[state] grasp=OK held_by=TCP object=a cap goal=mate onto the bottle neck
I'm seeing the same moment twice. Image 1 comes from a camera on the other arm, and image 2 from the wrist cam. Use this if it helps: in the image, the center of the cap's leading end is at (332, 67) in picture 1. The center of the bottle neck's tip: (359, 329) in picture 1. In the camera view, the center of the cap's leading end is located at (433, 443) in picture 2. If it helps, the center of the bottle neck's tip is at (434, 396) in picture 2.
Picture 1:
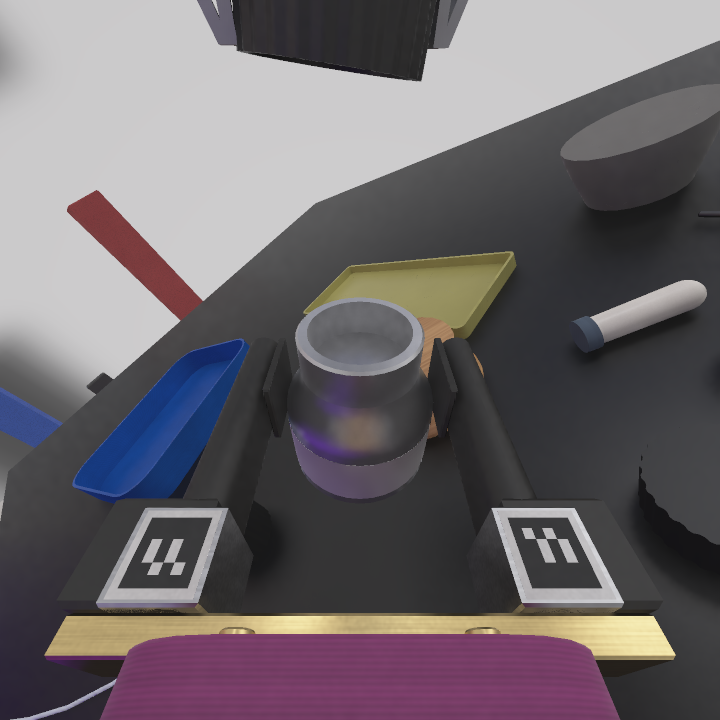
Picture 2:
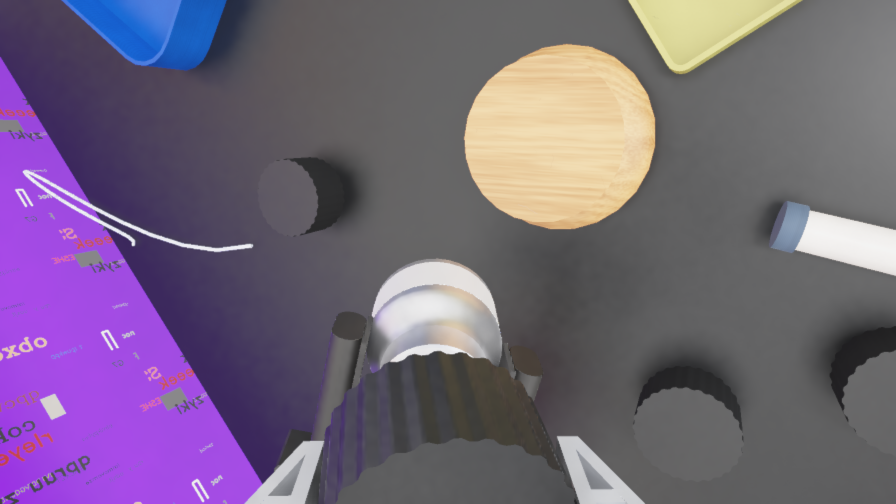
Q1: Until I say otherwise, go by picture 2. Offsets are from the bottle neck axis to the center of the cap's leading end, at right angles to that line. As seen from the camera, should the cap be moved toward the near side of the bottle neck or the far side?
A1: far
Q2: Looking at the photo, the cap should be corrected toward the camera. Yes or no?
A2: No
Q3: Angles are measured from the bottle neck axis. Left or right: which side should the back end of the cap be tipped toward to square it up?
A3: Left
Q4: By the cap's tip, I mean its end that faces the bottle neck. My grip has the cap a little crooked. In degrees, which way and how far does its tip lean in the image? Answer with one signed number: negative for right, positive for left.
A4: 7°
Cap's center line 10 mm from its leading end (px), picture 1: (335, 11)
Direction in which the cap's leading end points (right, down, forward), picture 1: [-0.12, 0.76, 0.64]
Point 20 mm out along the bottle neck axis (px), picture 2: (433, 435)
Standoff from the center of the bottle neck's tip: 61.6 mm
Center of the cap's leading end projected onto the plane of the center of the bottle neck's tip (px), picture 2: (434, 312)
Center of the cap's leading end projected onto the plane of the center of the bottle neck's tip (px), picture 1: (341, 280)
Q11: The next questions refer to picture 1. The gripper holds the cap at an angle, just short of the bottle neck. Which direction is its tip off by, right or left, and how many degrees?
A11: Left, 7 degrees
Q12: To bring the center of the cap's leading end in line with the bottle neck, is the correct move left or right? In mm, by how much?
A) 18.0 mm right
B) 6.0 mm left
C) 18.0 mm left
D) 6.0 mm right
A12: D
